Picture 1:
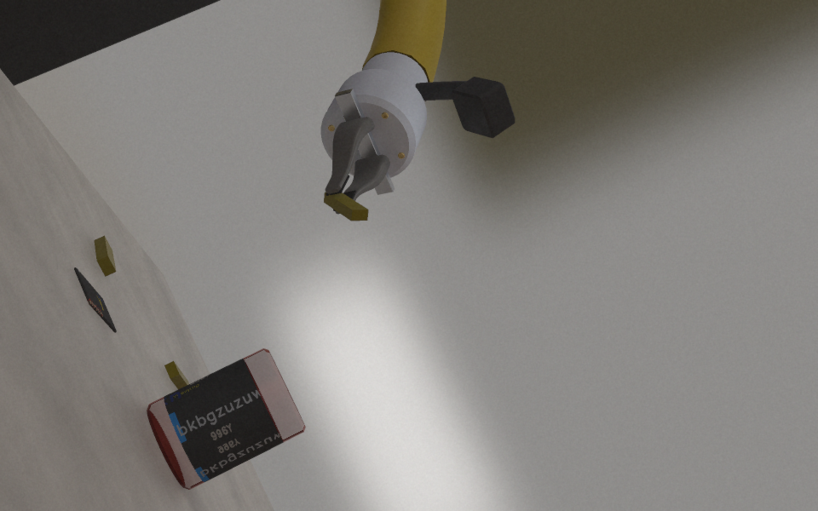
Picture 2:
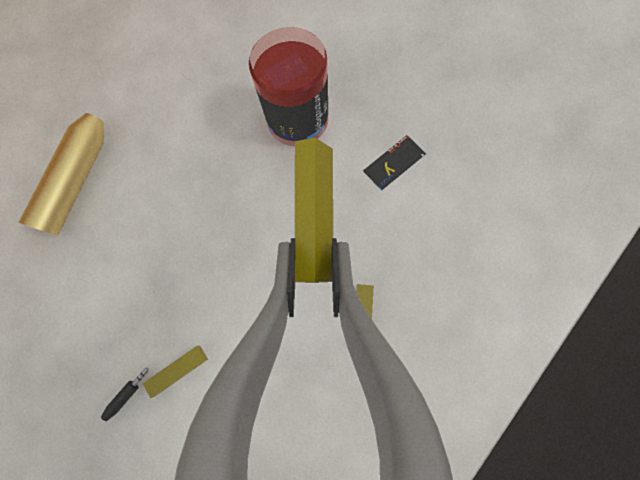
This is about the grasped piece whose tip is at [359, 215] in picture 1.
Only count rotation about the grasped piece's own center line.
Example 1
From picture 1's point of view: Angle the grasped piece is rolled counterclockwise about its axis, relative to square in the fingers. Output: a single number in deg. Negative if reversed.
-30
